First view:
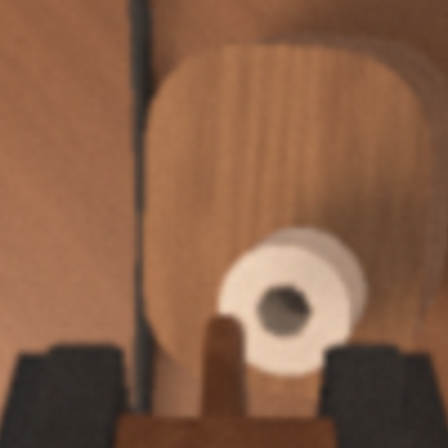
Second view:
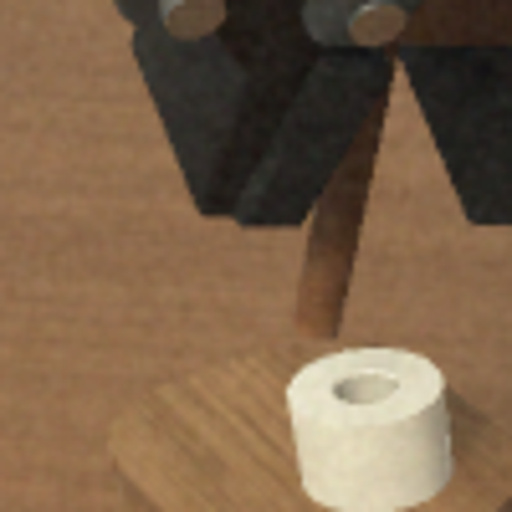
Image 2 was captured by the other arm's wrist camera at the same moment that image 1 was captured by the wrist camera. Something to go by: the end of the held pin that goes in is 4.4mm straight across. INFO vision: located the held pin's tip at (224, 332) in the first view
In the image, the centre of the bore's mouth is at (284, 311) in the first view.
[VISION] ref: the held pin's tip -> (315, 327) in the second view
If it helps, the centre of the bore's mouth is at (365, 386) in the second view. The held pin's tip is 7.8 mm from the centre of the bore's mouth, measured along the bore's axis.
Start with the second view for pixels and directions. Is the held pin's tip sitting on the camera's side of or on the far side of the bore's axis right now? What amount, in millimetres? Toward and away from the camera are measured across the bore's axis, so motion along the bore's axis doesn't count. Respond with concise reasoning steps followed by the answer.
The second view: tip at (315, 327), bore at (365, 386)
The first view: tip at (224, 332), bore at (284, 311)
Let g be the gap along the axis, d the offset away from the second view's camera, and s the offset to the right in the second view
s ≈ -3.8 mm
In the second view it looks 5.6 mm out along the axis: 0.88 g + 0.48 d = 5.6
In the first view it looks 5.8 mm out along the axis: 0.36 g - 0.91 d - 0.2 s = 5.8
Solving: g = 7.7 mm, d = -2.5 mm
=> camera's side, 2.5 mm

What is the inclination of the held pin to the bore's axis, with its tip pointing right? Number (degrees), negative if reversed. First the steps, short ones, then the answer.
Tip at (315, 327)
10 mm back along its center line: (335, 227)
If it were straight, that would be at (298, 224)
The difference has a component of 36.2 px right
At about 11.31 px/mm, that's 36.2 / 11.31 = 3.2 mm
Its back end leans asin(3.2 / 10) = 19° that way, so its tip points left
=> -19

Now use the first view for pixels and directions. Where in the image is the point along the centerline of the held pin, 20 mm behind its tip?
(224, 432)

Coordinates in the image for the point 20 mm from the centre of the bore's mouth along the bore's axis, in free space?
(233, 368)

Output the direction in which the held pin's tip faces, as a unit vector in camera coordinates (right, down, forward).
[0.00, -0.39, 0.92]

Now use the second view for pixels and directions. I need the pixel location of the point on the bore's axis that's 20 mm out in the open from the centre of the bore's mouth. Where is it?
(336, 184)

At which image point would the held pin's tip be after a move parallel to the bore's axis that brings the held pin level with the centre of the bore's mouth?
(326, 404)

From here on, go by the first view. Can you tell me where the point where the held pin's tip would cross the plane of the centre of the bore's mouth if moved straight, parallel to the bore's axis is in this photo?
(244, 312)
